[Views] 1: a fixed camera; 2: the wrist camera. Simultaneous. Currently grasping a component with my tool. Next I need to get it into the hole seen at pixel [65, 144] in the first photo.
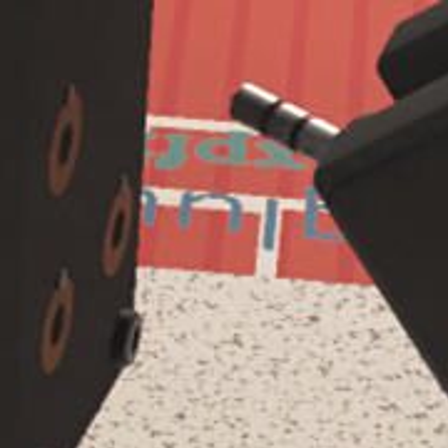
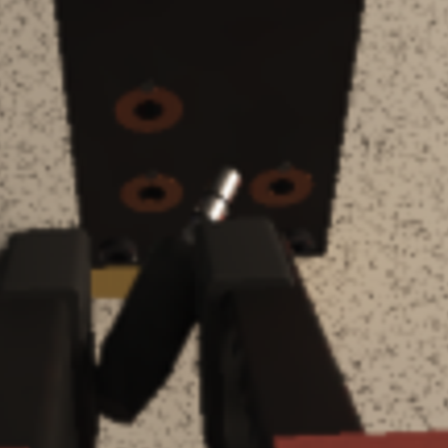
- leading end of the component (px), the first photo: (237, 100)
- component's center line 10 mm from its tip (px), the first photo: (320, 143)
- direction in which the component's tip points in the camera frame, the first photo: [-0.71, -0.51, 0.49]
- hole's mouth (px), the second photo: (148, 110)
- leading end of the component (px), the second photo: (228, 174)
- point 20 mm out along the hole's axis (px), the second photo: (155, 232)
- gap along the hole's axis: 13.3 mm
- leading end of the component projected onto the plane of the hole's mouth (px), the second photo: (220, 94)
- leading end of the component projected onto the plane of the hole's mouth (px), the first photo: (98, 73)
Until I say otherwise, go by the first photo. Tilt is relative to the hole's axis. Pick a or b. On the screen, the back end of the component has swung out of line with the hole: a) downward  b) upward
a
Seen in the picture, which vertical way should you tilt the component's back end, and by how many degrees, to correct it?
Up, 13°
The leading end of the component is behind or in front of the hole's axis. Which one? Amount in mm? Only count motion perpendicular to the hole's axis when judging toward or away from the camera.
7.2 mm behind
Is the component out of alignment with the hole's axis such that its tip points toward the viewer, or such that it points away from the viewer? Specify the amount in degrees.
23° away
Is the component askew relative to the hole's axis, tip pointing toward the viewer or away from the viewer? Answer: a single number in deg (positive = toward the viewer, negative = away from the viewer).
-23
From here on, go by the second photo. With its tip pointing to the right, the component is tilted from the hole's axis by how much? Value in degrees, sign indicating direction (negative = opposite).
+26
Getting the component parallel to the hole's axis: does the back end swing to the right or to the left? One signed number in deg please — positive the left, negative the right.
-26
